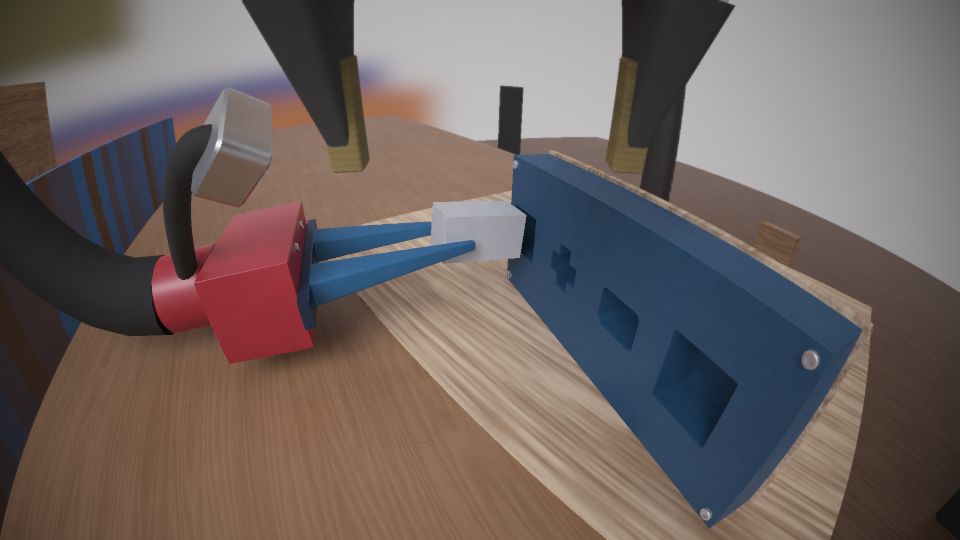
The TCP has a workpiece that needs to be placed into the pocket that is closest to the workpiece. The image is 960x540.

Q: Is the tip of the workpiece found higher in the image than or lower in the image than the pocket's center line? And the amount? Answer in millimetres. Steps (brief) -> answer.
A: Tip at (512, 228), pocket at (524, 233)
Gap along the axis ≈ 6.4 mm
Pushed straight in, it lands at (521, 227)
Its miss has a component of 5.9 px up in the image
Scale that way ≈ 1.52 px/mm
Offset = 5.9 / 1.52 = 3.9 mm
Answer: 3.9 mm higher

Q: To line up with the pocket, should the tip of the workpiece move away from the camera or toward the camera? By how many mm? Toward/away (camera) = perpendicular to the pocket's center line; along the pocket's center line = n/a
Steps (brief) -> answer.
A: Tip at (512, 228), pocket at (524, 233)
Gap along the axis ≈ 6.4 mm
Pushed straight in, it lands at (521, 227)
Its miss has a component of 1.5 px away from the camera
Scale that way ≈ 0.63 px/mm
Offset = 1.5 / 0.63 = 2.4 mm
Answer: 2.4 mm toward

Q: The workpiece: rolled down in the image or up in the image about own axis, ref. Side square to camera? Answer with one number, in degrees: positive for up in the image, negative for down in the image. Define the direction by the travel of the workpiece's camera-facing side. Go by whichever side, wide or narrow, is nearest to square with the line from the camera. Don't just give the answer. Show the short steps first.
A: Across its tip, its midline runs from (510, 248) to (515, 207)
Square to the camera, that would run from (513, 250) to (511, 206)
So it's rolled about 22° down in the image
Answer: -22

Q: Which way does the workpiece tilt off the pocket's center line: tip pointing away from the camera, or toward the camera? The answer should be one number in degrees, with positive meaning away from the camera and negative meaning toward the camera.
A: 5
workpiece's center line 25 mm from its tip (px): (477, 230)
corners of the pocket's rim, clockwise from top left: (516, 204), (536, 219), (532, 264), (513, 245)
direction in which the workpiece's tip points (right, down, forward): [0.92, -0.08, 0.38]
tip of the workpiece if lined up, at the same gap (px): (515, 234)
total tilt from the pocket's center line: 6°
